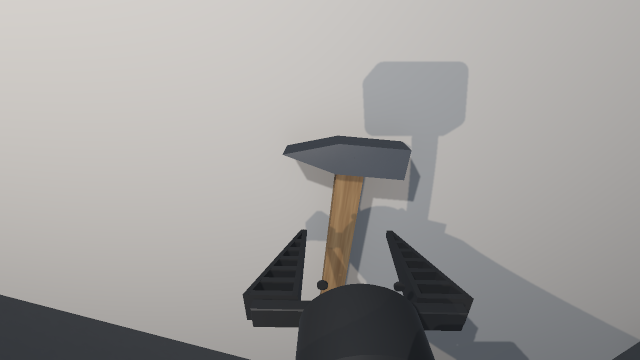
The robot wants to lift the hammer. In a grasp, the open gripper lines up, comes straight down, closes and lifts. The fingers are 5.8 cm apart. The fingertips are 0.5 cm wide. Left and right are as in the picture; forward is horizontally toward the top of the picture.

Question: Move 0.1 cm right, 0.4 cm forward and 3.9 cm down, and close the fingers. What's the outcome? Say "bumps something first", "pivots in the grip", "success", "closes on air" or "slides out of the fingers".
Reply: success
